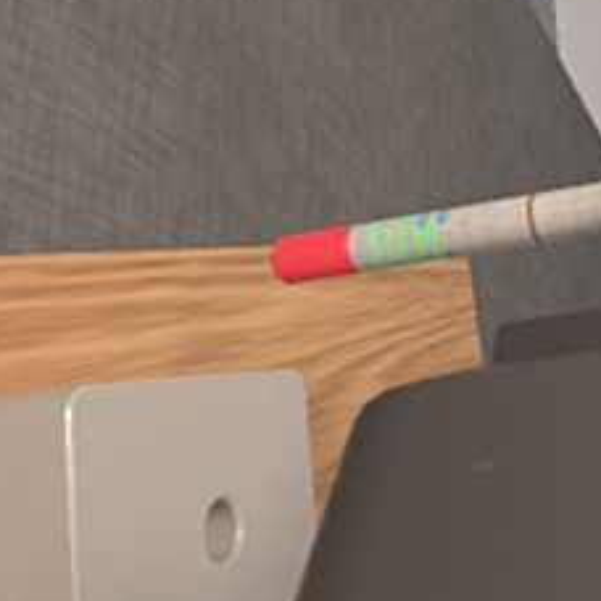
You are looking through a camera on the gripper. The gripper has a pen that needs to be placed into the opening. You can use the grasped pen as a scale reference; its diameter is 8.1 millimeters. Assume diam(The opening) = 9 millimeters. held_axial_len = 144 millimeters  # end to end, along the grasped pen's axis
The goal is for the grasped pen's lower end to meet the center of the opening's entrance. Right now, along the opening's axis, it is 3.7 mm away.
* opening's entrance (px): (224, 530)
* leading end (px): (282, 262)
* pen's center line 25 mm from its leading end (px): (420, 238)
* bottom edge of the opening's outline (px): (227, 562)
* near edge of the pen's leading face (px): (272, 261)
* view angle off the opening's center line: 59 deg
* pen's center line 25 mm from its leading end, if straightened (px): (424, 239)
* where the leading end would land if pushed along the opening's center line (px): (261, 265)
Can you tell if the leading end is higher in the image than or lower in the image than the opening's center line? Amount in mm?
40.3 mm higher
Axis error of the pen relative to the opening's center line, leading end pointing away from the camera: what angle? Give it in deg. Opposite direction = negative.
4
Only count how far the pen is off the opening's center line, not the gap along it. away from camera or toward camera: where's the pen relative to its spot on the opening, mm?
away from camera, 17.1 mm
